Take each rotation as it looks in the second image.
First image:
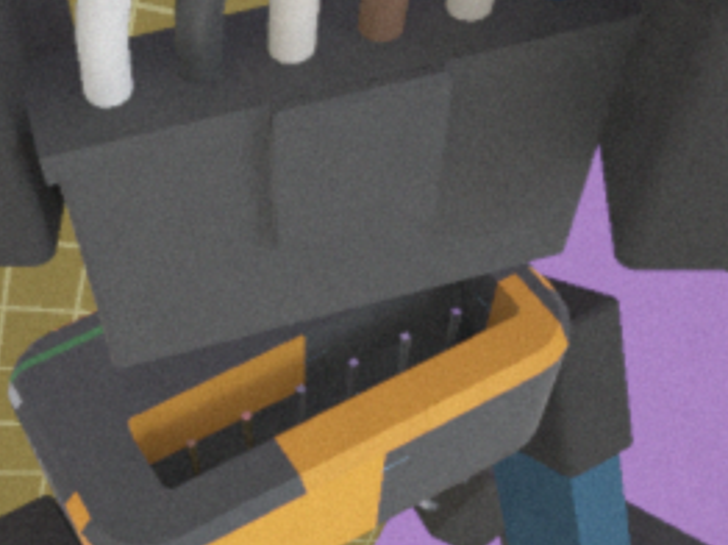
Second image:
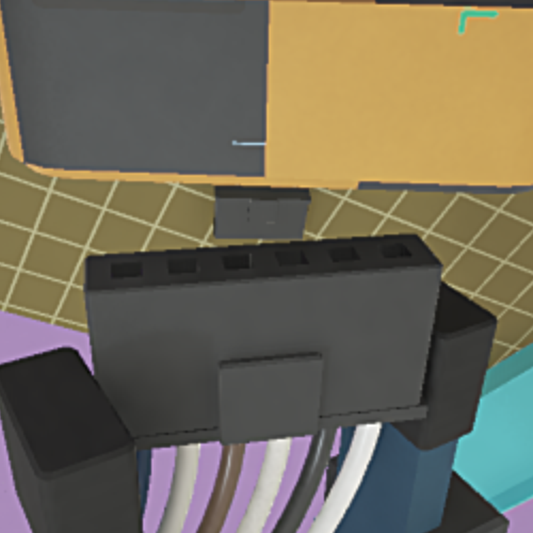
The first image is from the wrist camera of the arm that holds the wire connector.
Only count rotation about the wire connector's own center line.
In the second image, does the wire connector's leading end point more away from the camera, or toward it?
toward
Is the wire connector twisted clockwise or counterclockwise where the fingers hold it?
clockwise
